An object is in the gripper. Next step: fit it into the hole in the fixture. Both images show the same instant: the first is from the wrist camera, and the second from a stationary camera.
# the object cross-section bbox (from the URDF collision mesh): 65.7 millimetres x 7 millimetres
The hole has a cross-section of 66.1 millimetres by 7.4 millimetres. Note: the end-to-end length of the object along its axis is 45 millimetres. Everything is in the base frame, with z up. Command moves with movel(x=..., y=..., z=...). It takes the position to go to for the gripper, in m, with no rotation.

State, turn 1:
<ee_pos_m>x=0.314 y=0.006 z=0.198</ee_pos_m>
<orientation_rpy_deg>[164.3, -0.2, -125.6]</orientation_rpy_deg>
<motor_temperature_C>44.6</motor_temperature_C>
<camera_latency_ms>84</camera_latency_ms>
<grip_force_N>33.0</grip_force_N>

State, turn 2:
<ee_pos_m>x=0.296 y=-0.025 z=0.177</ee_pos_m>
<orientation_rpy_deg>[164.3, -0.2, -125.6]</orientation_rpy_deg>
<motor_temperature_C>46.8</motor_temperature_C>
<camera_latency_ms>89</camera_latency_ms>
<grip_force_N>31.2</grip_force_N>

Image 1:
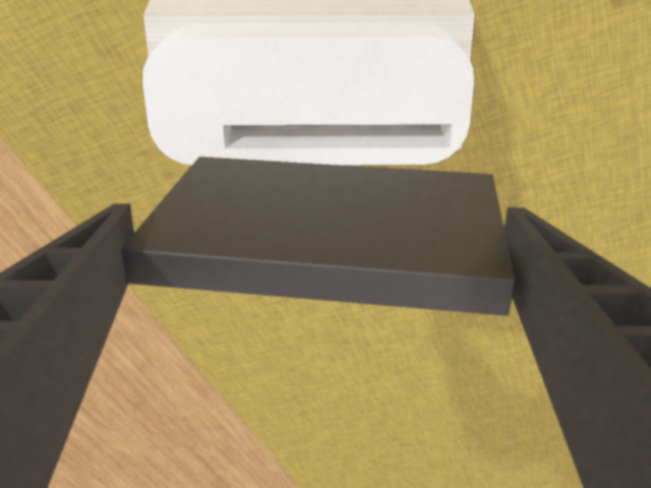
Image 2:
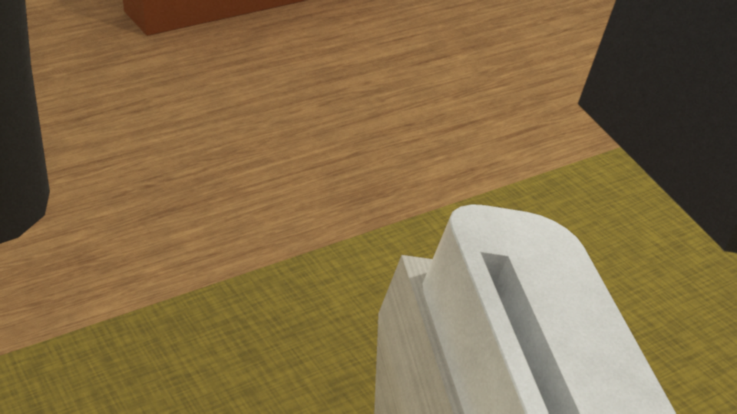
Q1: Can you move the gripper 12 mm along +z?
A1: movel(x=0.296, y=-0.025, z=0.189)
